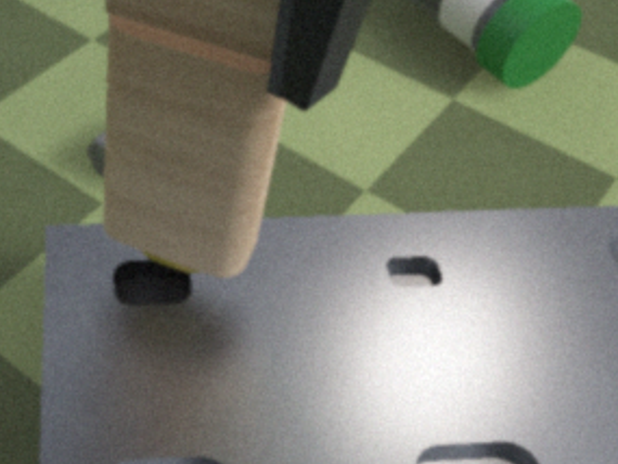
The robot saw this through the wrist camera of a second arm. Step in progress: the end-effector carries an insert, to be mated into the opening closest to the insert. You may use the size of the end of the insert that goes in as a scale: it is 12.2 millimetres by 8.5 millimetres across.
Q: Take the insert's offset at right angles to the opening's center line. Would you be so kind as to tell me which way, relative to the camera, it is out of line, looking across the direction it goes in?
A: Away from the camera

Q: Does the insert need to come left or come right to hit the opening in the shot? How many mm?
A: Left, 4 mm

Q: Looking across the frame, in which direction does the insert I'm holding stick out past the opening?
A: To the right.

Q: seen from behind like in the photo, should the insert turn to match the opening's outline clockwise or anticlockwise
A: anticlockwise

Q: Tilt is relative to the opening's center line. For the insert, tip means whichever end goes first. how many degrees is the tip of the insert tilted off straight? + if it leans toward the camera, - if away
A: -3°

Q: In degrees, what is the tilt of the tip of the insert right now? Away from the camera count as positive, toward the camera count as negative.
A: +3°

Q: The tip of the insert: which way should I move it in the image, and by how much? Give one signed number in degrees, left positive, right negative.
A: -2°

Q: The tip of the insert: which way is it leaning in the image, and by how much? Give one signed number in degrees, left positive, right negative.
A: 2°

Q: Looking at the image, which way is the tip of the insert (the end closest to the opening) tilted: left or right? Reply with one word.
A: left
